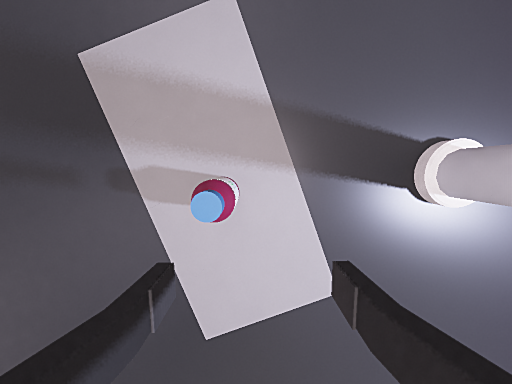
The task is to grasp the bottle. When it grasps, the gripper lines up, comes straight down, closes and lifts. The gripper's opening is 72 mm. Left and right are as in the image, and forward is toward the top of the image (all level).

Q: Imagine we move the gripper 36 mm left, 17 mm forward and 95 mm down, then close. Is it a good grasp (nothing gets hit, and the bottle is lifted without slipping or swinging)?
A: Yes

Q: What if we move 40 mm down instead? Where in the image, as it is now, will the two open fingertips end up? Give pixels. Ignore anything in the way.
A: [198, 246] and [308, 245]

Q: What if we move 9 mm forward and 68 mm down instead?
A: [207, 221] and [299, 221]
